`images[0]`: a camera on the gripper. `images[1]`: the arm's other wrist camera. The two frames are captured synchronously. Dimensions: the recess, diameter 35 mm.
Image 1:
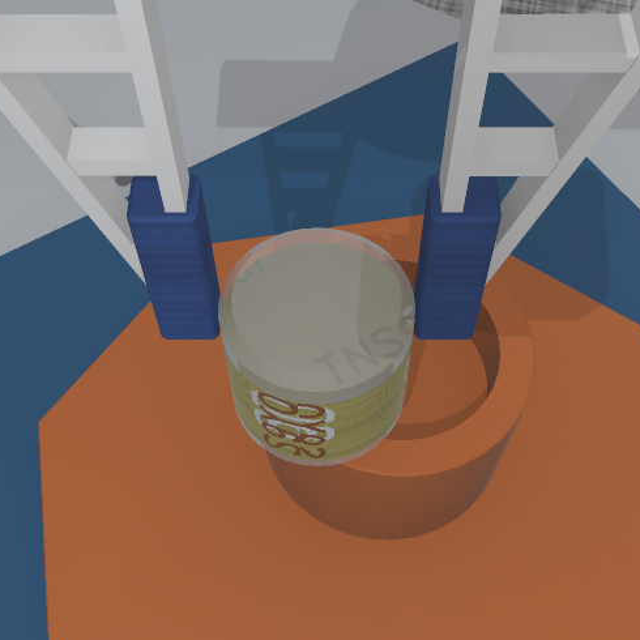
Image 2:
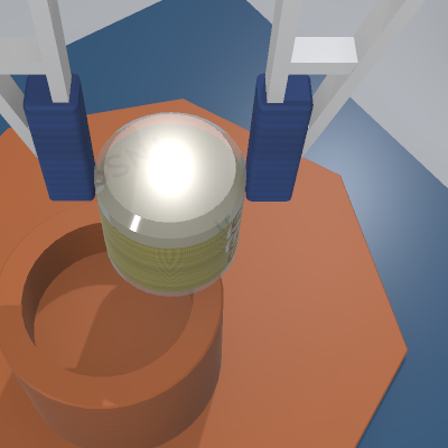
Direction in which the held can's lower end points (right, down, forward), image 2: [0.00, 0.52, 0.86]
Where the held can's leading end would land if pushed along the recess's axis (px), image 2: (172, 247)
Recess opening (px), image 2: (107, 294)
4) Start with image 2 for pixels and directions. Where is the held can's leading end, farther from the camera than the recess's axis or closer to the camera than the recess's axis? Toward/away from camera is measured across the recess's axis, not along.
Farther
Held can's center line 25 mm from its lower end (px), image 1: (316, 306)
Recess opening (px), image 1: (396, 345)
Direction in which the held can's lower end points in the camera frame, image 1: [0.00, 0.52, 0.86]
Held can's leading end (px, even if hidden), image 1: (318, 393)
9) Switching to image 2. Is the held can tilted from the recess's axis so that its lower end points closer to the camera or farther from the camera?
Farther
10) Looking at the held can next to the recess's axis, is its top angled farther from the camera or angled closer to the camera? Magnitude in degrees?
Closer, 2°
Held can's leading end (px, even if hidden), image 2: (171, 240)
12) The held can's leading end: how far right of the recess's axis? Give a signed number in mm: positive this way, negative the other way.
15
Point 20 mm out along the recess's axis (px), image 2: (94, 244)
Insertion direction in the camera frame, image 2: [0.04, 0.54, 0.84]
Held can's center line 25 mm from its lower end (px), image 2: (170, 172)
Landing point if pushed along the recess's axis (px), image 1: (318, 401)
